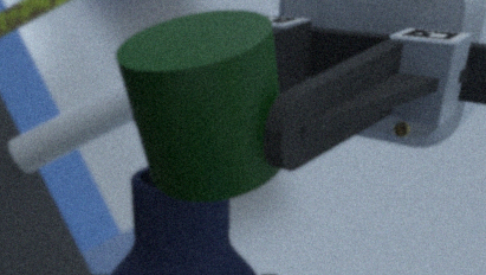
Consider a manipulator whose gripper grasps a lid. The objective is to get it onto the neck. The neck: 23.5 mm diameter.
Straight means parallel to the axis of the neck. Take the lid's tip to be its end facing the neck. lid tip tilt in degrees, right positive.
11

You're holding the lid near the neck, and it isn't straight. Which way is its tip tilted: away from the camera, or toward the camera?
away

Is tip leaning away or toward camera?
away

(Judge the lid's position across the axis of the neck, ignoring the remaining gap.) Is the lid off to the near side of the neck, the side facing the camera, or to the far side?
near

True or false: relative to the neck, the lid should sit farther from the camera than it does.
True

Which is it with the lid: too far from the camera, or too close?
Too close to the camera, 7.6 mm.

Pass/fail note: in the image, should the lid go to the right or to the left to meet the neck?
To the left
